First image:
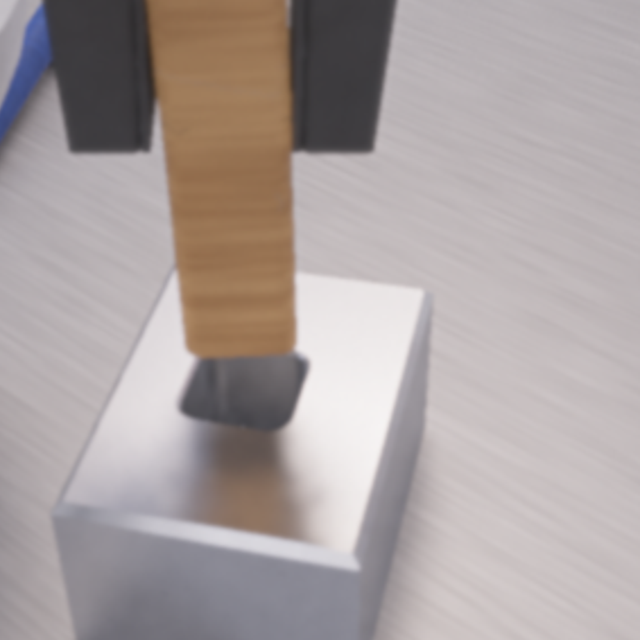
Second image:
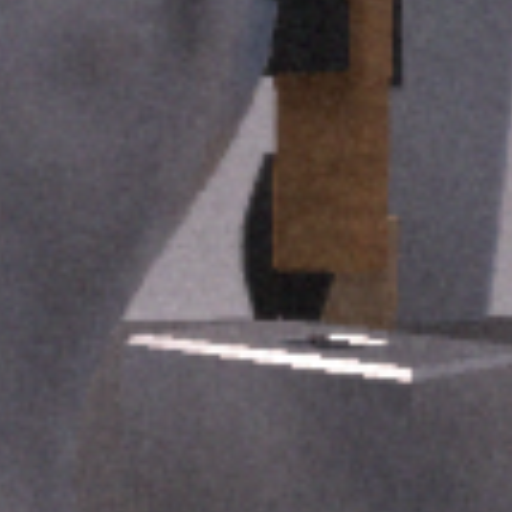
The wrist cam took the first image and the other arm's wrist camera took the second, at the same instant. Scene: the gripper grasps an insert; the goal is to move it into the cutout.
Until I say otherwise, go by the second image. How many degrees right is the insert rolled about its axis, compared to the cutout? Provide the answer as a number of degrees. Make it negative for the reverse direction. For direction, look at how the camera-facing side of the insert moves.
15
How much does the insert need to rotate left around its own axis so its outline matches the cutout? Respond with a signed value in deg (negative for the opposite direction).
15
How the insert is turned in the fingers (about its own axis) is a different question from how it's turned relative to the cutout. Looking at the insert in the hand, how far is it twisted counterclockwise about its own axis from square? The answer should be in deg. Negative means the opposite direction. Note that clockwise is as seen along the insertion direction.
0
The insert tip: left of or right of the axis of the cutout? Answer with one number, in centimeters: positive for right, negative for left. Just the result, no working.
0.0
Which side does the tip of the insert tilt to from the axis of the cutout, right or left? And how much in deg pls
1° right
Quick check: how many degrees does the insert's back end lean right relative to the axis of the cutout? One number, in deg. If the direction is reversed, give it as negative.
-1
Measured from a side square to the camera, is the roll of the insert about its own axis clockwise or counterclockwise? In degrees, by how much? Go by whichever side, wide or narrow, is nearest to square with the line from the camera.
21° clockwise
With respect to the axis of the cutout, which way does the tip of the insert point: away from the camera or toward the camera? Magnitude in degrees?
0°
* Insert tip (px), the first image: (241, 319)
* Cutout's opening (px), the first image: (244, 383)
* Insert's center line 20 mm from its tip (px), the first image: (229, 147)
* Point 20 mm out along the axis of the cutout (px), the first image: (235, 227)
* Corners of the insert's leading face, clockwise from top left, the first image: (186, 286), (296, 282), (299, 354), (183, 358)
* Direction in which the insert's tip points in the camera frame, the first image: [0.05, 0.76, 0.65]
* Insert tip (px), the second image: (330, 267)
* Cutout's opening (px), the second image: (327, 341)
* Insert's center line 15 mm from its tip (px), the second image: (332, 138)
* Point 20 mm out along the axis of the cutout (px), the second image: (334, 169)
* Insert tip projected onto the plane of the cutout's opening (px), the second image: (327, 341)
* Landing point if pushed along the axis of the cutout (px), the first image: (244, 382)
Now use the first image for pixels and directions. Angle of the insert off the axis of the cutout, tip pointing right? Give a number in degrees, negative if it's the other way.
1
